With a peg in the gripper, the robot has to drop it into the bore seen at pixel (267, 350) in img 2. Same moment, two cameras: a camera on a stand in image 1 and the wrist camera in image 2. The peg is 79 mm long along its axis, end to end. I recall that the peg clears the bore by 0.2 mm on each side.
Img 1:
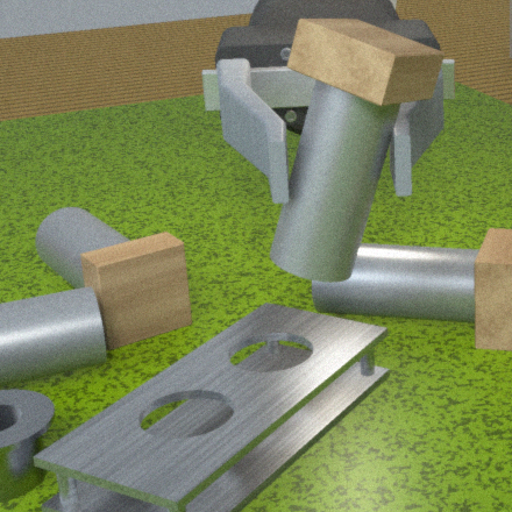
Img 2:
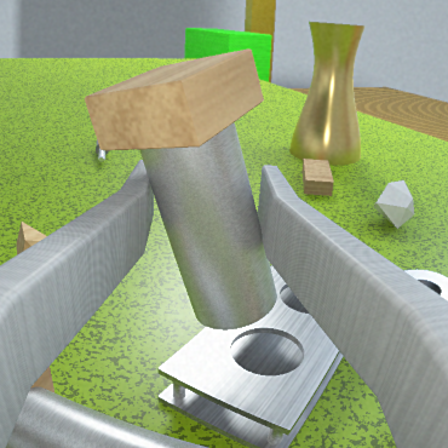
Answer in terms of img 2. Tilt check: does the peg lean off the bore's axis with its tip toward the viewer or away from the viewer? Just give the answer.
away
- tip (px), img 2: (235, 302)
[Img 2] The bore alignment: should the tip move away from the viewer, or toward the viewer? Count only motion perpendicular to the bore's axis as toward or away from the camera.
away
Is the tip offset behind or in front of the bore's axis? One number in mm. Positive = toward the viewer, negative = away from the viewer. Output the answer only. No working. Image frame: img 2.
9
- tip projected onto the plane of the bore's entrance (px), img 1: (315, 340)
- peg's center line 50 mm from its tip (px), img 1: (350, 121)
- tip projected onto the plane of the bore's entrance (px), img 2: (228, 361)
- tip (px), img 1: (311, 263)
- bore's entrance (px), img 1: (271, 351)
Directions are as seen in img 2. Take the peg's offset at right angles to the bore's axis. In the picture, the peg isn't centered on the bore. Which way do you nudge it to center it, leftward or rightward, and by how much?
Rightward, 14 mm
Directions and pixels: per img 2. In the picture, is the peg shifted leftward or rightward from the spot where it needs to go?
It's shifted leftward.
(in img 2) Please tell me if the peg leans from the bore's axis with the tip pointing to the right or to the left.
right
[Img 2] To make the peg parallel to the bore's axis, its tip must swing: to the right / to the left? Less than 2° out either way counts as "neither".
left
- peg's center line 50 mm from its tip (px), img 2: (195, 167)
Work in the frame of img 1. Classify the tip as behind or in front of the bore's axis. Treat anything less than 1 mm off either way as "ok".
behind
